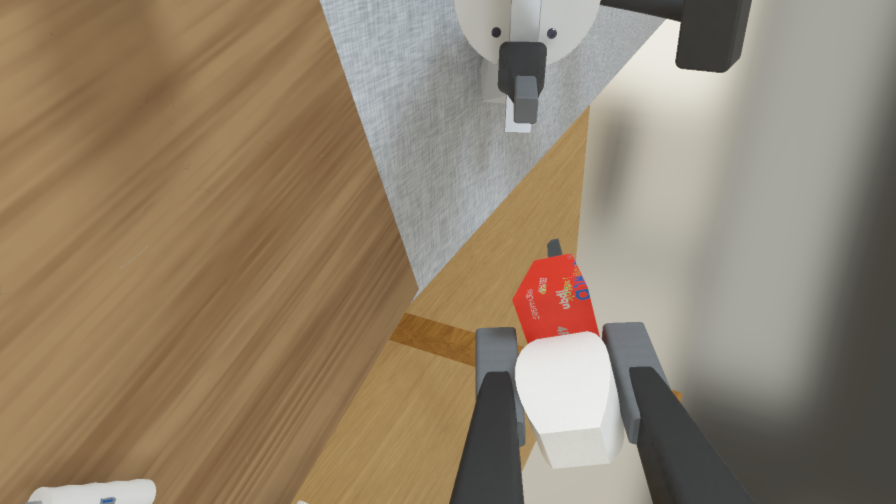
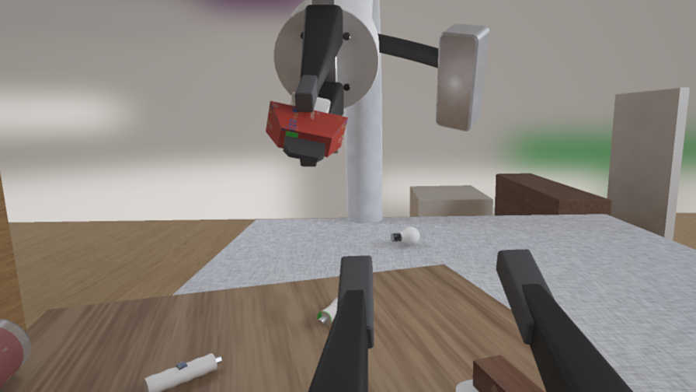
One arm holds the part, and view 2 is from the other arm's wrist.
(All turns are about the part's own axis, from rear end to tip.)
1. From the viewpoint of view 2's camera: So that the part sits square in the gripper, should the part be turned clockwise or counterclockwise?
Counterclockwise

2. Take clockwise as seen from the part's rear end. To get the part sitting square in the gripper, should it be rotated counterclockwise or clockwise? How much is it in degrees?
Clockwise, 14°

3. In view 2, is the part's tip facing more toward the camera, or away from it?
Toward
